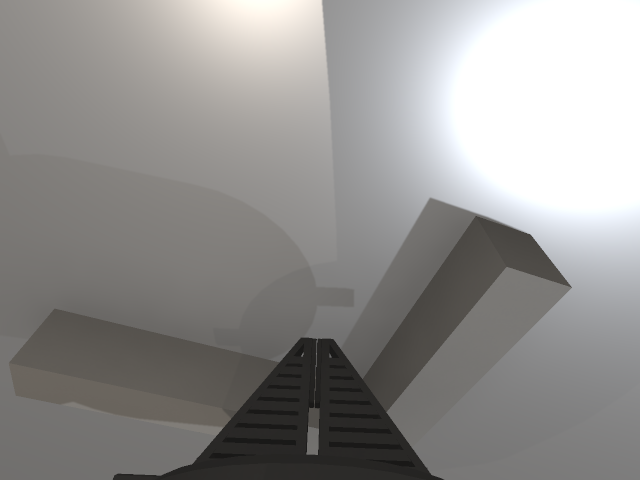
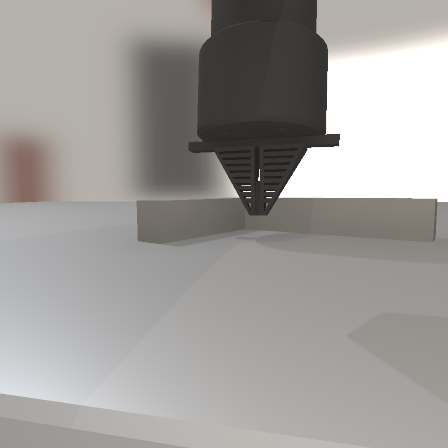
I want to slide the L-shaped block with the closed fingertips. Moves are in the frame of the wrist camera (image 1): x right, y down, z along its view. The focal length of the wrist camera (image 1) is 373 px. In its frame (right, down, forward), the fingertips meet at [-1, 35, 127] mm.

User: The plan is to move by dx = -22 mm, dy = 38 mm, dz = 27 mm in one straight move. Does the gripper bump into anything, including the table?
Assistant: Yes.
